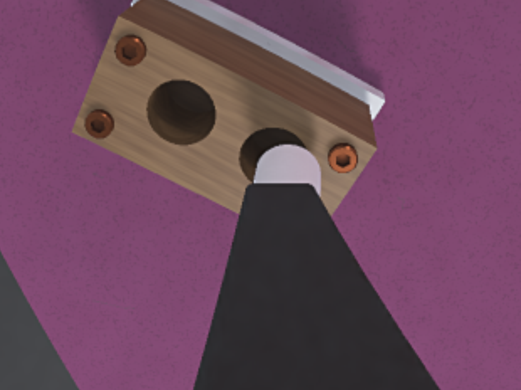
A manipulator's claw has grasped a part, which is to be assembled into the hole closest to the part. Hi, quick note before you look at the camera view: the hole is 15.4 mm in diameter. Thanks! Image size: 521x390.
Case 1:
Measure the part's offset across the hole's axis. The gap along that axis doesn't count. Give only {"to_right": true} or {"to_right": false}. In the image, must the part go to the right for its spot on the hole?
{"to_right": false}
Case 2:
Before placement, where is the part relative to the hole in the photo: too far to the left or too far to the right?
It's too far to the right.
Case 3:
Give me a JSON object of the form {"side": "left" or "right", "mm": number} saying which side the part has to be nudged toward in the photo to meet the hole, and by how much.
{"side": "left", "mm": 3.5}
